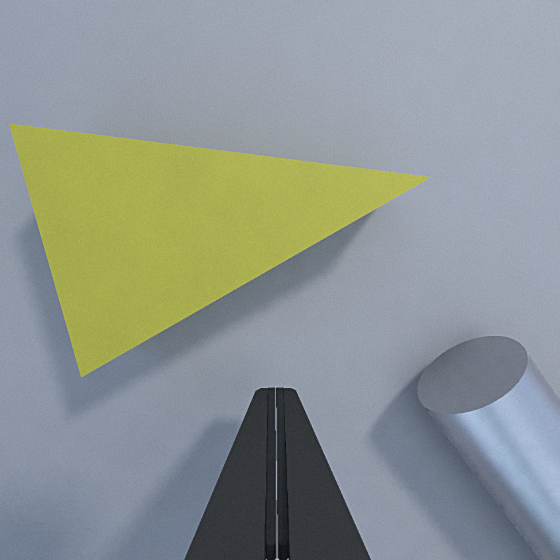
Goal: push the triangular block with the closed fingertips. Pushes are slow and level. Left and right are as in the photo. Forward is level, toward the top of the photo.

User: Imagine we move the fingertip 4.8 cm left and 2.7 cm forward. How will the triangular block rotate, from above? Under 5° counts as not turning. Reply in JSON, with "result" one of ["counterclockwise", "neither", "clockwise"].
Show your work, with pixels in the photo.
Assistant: The push goes from [275, 394] to [111, 306].
In the photo, it goes mostly left.
The center of mass is at [190, 231]. Projected to the push's height, it's at [182, 230].
The push's line passes below the center of mass.
Pushing left, below the center of mass, turns it clockwise.
Answer: {"result": "clockwise"}
